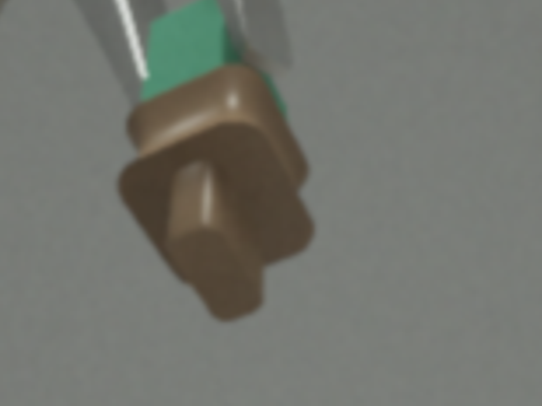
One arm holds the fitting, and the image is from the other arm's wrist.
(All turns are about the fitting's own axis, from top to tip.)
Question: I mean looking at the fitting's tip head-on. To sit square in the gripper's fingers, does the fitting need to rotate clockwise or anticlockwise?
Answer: Anticlockwise
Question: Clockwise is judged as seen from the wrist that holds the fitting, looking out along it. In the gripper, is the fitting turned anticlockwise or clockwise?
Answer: Anticlockwise
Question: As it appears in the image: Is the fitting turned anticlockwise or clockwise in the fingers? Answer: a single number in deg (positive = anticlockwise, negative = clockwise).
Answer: -28
